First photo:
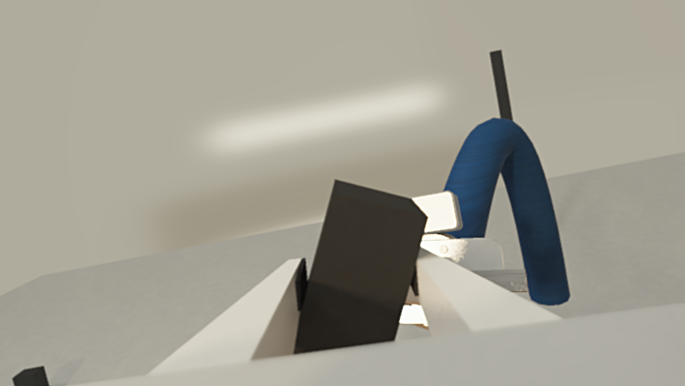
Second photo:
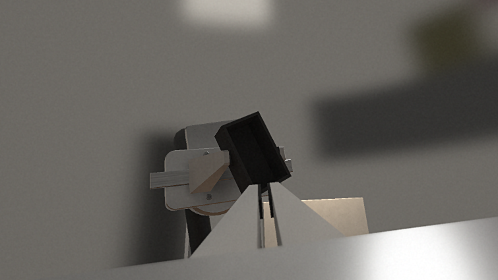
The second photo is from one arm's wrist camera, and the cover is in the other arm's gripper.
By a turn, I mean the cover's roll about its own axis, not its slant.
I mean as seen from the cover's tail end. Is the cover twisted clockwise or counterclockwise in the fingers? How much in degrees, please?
Clockwise, 20 deg

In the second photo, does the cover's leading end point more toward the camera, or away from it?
Toward

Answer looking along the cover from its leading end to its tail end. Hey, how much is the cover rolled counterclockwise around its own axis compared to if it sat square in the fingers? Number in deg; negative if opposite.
20

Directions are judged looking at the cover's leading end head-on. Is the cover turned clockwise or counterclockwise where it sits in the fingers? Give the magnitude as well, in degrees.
Counterclockwise, 20 deg
